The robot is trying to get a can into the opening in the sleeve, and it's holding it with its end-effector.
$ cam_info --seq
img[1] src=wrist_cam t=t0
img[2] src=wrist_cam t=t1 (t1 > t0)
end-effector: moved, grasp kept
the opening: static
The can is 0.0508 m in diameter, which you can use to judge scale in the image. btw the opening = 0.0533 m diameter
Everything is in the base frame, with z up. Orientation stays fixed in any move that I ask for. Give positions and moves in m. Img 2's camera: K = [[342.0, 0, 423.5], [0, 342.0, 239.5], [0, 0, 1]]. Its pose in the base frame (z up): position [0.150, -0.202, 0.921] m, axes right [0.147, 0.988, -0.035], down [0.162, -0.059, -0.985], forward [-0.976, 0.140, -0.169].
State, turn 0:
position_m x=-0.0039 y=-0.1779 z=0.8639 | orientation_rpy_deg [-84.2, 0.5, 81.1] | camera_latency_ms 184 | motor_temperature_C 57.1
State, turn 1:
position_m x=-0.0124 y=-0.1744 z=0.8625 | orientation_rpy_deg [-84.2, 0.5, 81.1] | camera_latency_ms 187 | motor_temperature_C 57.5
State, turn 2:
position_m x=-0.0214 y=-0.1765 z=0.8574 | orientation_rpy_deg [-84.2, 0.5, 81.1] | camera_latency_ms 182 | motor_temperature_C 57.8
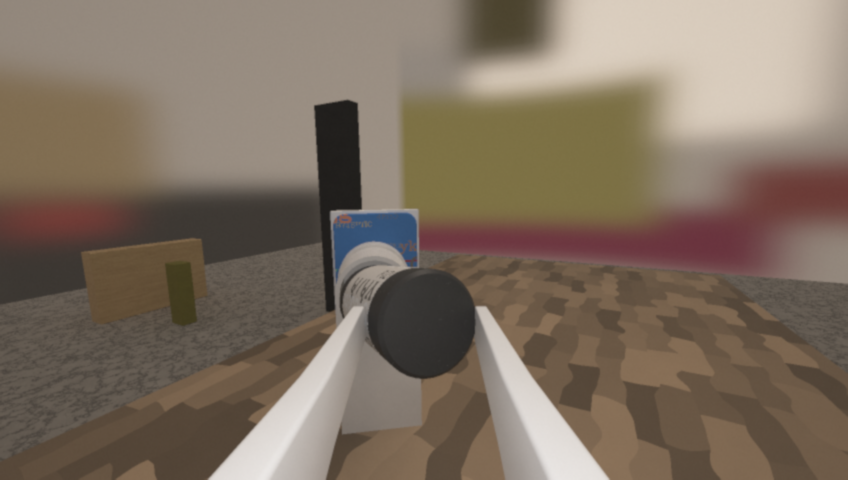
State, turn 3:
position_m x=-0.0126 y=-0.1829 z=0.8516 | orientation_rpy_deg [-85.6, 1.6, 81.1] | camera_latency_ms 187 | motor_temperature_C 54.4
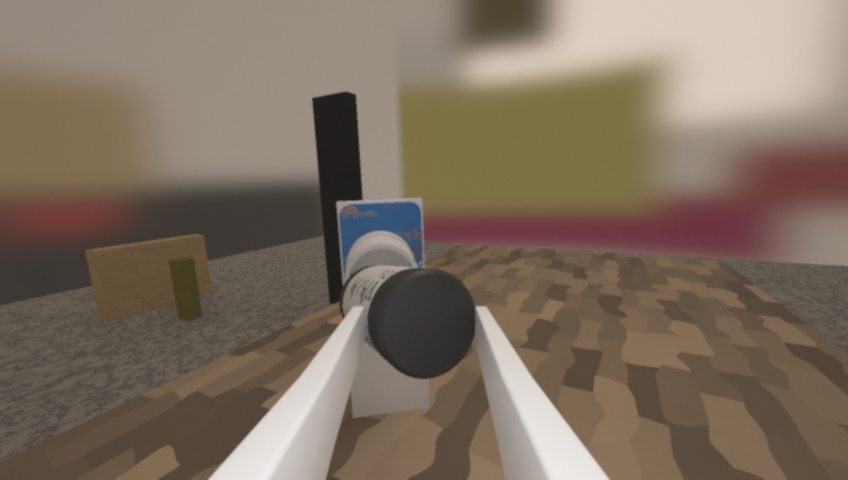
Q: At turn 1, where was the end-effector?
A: x=-0.0124 y=-0.1744 z=0.8625
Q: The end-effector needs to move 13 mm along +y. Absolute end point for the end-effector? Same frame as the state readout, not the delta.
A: x=-0.0126 y=-0.1699 z=0.8516
